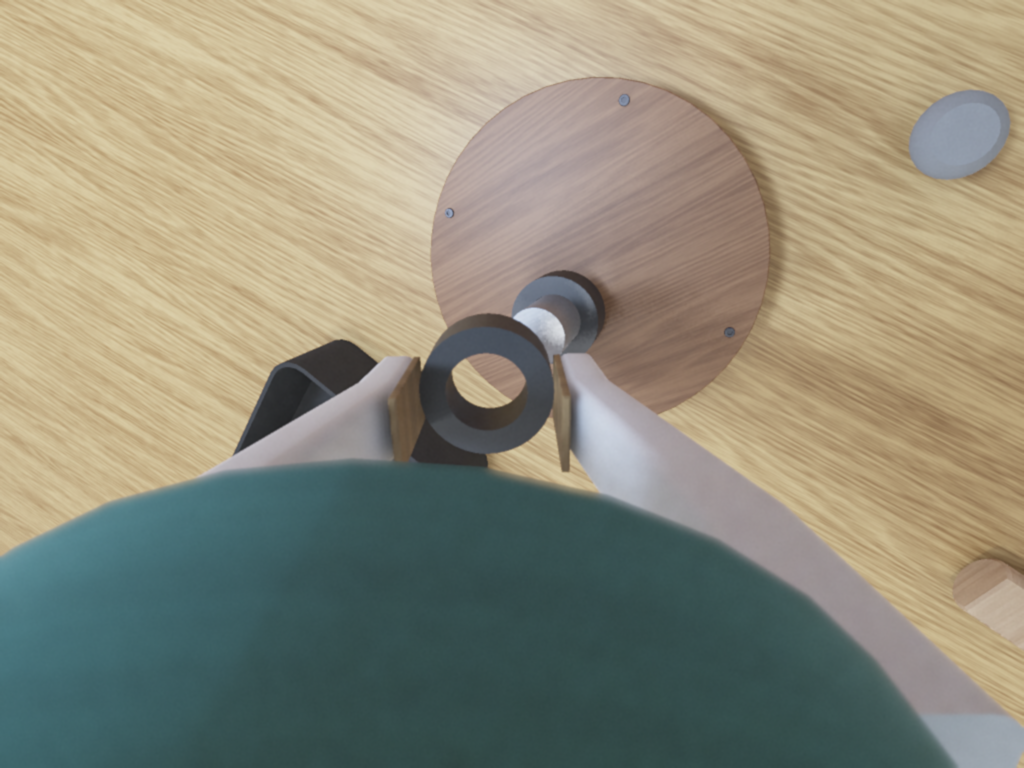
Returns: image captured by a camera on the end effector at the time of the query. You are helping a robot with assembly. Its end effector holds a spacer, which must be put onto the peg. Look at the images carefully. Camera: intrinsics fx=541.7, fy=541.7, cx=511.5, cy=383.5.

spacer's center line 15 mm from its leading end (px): (487, 389)
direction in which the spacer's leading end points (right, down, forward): [0.01, -0.34, 0.94]
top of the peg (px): (535, 337)
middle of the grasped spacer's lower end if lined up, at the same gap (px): (495, 373)
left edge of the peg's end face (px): (507, 334)
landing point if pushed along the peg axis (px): (530, 337)
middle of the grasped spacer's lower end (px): (489, 373)
